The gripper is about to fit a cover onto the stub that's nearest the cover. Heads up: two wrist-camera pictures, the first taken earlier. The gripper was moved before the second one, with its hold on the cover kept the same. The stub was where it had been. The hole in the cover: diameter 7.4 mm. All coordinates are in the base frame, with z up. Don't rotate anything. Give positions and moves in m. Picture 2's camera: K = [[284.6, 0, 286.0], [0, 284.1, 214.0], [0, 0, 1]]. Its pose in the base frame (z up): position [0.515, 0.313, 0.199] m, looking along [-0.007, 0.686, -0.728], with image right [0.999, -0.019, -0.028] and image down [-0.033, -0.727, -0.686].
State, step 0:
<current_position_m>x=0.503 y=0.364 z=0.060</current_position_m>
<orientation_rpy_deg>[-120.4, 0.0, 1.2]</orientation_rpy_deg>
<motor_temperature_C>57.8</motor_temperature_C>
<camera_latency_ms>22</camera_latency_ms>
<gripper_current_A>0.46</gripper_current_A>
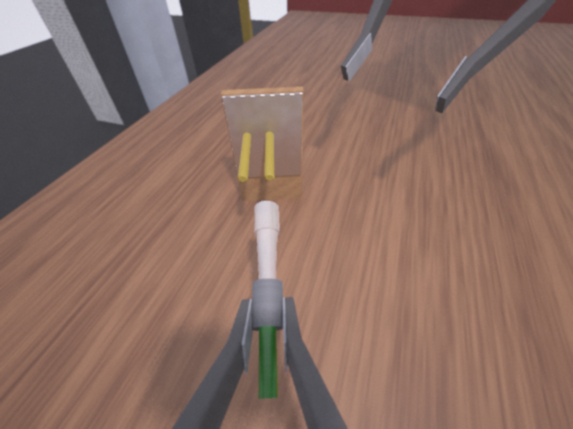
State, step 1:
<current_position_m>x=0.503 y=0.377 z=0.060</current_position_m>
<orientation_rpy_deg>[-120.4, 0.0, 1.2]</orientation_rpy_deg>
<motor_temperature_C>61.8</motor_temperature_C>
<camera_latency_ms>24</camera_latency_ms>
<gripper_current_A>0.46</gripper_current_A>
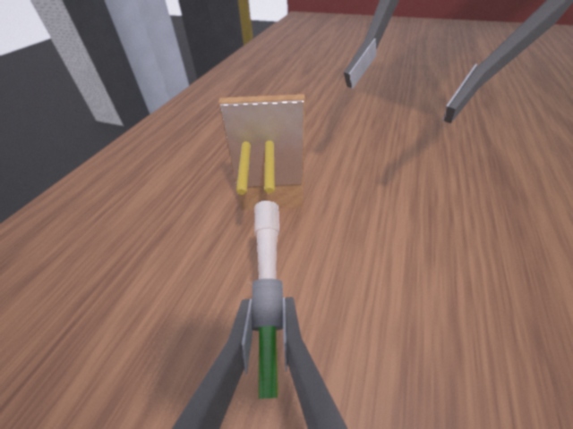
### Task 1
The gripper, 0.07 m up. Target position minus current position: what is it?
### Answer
x=0.000 y=0.000 z=0.070

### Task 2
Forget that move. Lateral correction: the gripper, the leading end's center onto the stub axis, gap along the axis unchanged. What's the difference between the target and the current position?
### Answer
x=0.002 y=0.000 z=-0.002
